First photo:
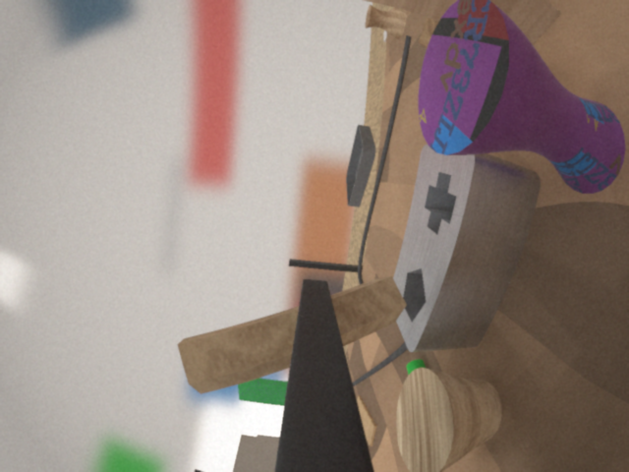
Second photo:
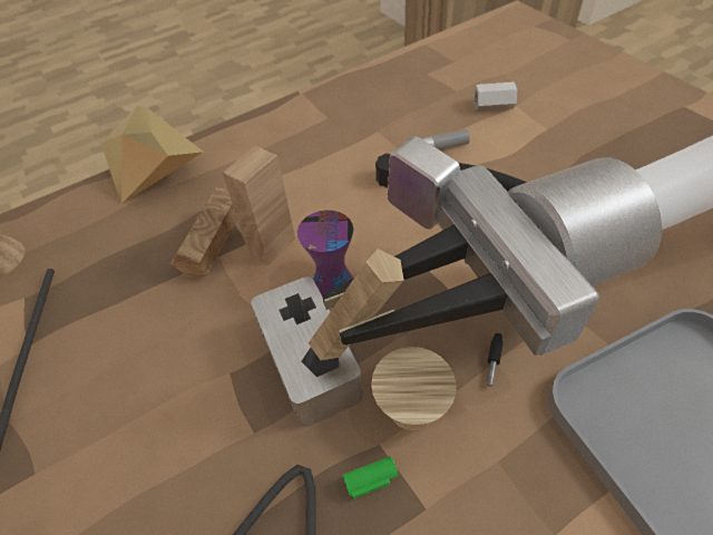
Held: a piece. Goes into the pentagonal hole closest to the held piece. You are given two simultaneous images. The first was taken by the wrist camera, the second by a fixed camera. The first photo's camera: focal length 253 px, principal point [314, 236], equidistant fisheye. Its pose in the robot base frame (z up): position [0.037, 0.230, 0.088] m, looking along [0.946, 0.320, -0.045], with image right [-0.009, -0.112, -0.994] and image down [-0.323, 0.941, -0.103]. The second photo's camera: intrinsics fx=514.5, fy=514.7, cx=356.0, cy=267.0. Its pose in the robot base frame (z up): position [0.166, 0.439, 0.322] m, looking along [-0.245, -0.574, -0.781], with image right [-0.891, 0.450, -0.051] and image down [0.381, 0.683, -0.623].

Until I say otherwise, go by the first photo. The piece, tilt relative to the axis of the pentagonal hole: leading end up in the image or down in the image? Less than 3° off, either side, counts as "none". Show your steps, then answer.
Leading end at [388, 297]
50 mm back along its center line: [275, 341]
If it were straight, that would be at [268, 287]
The difference has a component of 48.9 px down in the image
At about 2.61 px/mm, that's 48.9 / 2.61 = 18.7 mm
Its back end leans asin(18.7 / 50) = 22° that way, so its leading end points up in the image
Answer: Up
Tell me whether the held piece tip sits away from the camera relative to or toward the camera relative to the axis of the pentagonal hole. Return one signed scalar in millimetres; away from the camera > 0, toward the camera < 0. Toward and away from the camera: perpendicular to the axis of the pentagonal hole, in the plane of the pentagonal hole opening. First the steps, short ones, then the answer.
The first photo: leading end at [388, 297], pentagonal hole at [413, 293]
The second photo: leading end at [325, 345], pentagonal hole at [321, 358]
Let g be the gap along the axis, d the offset away from the first photo's camera, and s the offset downward in the first photo
s ≈ 2.2 mm
In the first photo it looks 10.3 mm out along the axis: 0.9 g + 0.44 d = 10.3
In the second photo it looks 7.0 mm out along the axis: 0.49 g - 0.61 d - 0.62 s = 7.0
Solving: g = 13.0 mm, d = -3.2 mm
Answer: -3.2
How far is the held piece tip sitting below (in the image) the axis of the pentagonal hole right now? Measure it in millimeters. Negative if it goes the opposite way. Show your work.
Leading end at [388, 297], pentagonal hole at [413, 293]
Gap along the axis ≈ 13.1 mm
Pushed straight in, it lands at [416, 298]
Its miss has a component of 4.9 px down in the image
Scale that way ≈ 2.25 px/mm
Offset = 4.9 / 2.25 = 2.2 mm
Answer: +2.2
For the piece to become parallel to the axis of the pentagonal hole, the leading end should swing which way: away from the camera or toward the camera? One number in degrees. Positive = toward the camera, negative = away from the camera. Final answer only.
+16
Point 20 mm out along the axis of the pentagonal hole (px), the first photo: [371, 291]
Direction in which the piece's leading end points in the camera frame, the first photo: [0.90, -0.22, 0.38]
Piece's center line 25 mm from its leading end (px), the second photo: [341, 324]
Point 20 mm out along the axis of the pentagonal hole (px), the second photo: [318, 342]
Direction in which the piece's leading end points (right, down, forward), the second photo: [-0.41, 0.59, 0.70]
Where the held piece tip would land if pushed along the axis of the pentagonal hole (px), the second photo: [327, 356]
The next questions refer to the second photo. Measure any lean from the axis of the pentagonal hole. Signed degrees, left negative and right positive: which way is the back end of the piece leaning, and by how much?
+27°
